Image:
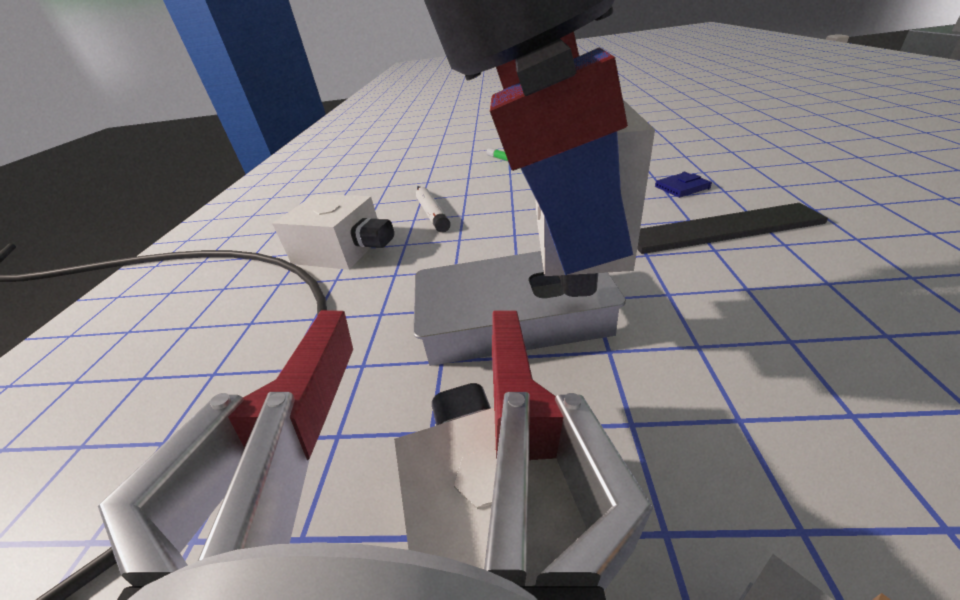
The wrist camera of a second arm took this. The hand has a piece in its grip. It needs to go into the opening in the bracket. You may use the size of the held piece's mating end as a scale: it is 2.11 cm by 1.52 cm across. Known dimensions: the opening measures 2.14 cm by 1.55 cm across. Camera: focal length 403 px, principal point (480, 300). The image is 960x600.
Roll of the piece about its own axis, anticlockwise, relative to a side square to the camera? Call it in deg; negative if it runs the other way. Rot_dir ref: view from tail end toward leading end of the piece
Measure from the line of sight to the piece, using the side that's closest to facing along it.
+9

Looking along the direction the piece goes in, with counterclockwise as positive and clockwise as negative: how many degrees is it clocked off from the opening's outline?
-9°

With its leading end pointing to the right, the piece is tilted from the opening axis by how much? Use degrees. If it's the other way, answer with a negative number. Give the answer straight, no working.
0

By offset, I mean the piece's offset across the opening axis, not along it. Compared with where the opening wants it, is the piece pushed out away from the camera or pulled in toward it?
Pulled in

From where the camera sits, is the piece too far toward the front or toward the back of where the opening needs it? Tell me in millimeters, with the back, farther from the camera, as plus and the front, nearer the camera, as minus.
-14 mm
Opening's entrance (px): (547, 284)
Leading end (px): (577, 283)
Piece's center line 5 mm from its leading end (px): (578, 274)
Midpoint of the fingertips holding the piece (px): (584, 222)
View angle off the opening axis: 54°
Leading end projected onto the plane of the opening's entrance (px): (576, 301)
